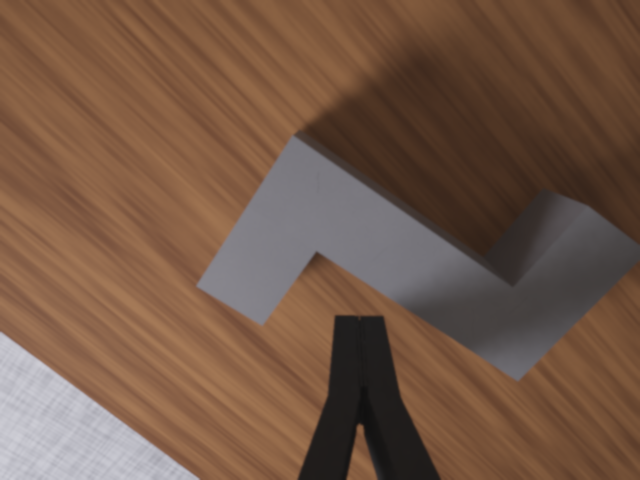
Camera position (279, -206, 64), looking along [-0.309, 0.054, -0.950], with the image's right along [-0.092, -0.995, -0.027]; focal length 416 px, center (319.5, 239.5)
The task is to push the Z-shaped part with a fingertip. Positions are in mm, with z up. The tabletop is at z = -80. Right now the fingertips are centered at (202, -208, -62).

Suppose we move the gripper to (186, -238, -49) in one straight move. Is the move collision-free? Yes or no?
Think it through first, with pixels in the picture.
Path of the gripper's tip: (357, 336) to (456, 394)
Height above the table: 18 mm to 31 mm
Nothing is in the way.
Answer: Yes

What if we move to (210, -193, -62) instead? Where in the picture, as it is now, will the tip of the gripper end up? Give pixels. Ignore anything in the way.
(312, 320)

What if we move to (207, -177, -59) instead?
(265, 334)
